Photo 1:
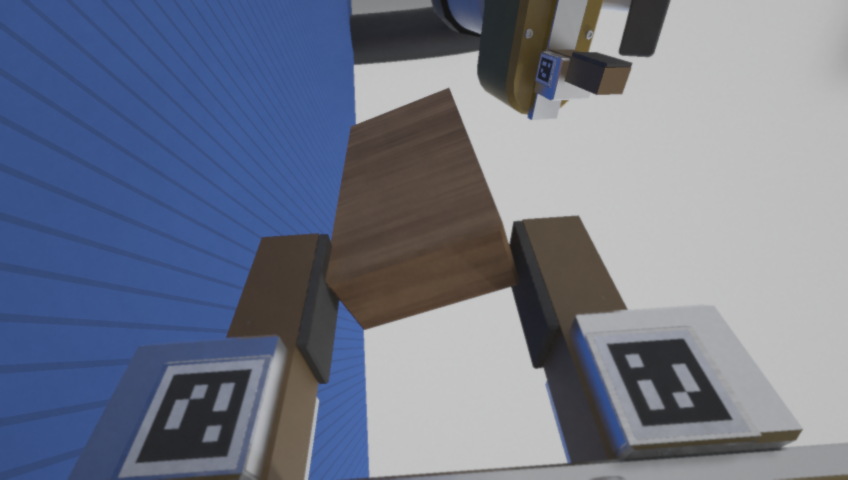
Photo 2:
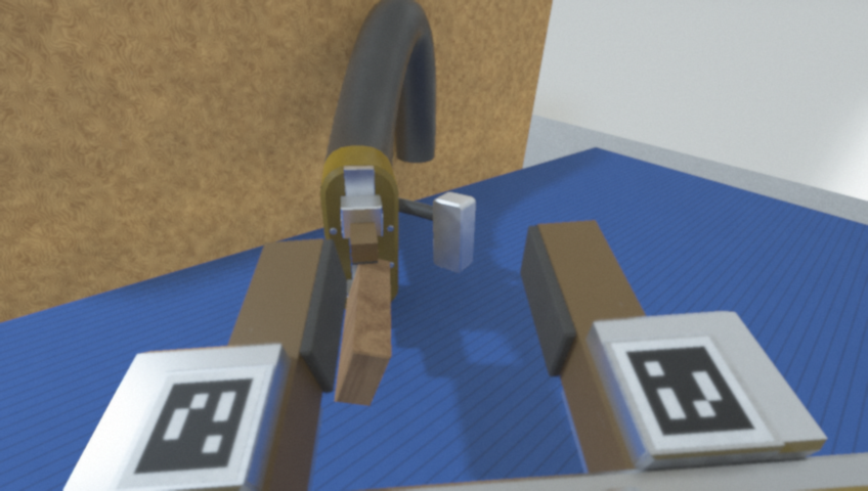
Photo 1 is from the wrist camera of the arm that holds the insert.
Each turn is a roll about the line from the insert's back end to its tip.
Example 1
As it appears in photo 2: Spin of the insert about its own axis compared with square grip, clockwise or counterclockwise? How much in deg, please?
17 deg clockwise
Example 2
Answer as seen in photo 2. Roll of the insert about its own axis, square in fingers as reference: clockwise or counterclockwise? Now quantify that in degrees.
17 deg clockwise
